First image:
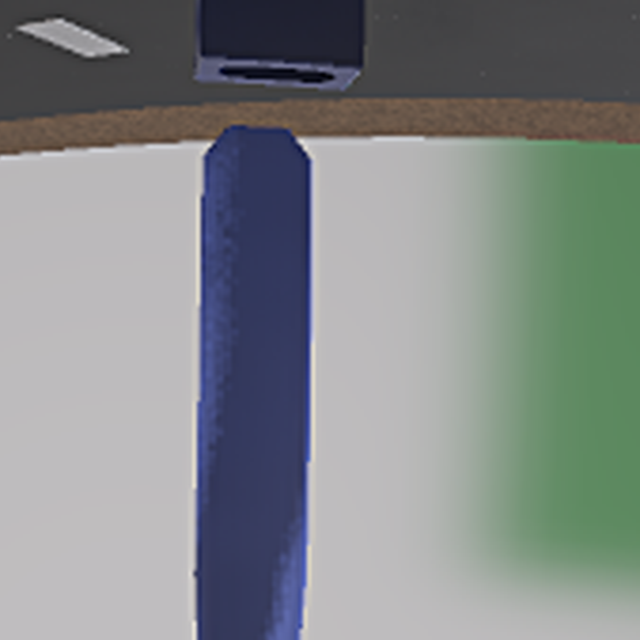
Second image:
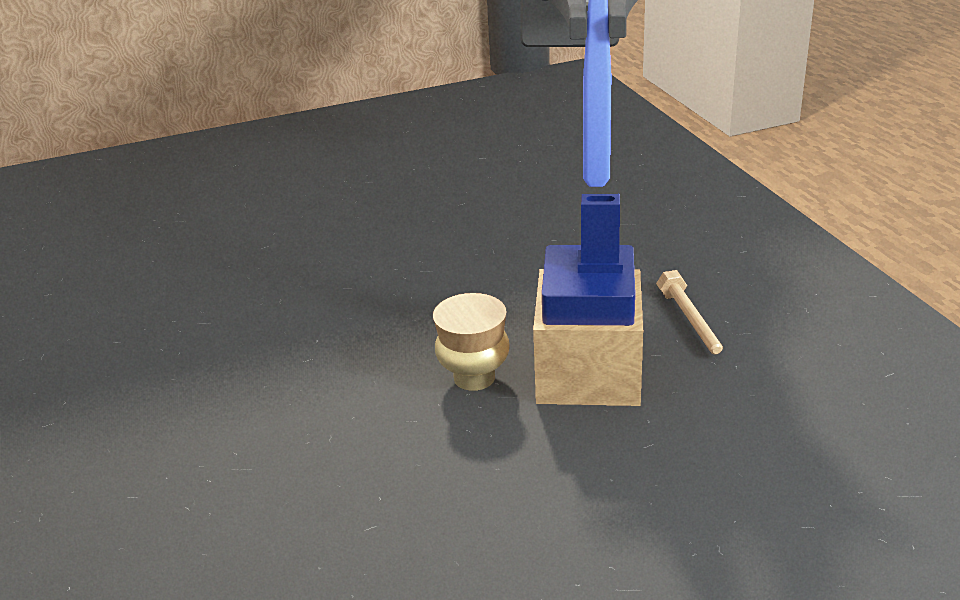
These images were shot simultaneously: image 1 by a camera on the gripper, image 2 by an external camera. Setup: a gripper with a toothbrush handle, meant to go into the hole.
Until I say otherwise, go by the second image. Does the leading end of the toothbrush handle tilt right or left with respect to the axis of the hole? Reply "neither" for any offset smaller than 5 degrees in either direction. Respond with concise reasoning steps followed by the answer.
Leading end at [596, 185]
50 mm back along its center line: [597, 90]
If it were straight, that would be at [596, 94]
The difference has a component of 0.3 px right
At about 2.02 px/mm, that's 0.3 / 2.02 = 0.1 mm
Its rear end leans asin(0.1 / 50) = 0° that way
Answer: neither
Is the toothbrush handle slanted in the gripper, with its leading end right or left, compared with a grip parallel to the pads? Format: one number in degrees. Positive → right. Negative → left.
0
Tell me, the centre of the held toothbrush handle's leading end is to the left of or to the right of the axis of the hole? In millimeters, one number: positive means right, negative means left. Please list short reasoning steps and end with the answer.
Leading end at [596, 185], hole at [600, 198]
Gap along the axis ≈ 7.8 mm
Pushed straight in, it lands at [596, 198]
Its miss has a component of 4.2 px left
Scale that way ≈ 1.91 px/mm
Offset = 4.2 / 1.91 = 2.2 mm
Answer: -2.2
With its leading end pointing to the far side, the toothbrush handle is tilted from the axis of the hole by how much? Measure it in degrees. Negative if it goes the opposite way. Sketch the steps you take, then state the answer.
If it were straight, the toothbrush handle would be seen about 63° from end-on
It's seen about 71° from end-on
Its rear end leans 71 - 63 = 8° to the far side, so its leading end points to the near side
Answer: -8
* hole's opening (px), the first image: [276, 74]
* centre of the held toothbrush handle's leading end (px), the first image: [257, 130]
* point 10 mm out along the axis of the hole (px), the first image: [274, 147]
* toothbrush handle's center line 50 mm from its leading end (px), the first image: [252, 517]
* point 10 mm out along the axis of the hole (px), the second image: [600, 181]
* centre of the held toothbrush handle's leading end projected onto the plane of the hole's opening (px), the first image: [259, 73]
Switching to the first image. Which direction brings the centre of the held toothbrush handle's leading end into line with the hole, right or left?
right
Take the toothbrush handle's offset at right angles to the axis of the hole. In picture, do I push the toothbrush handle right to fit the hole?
Yes
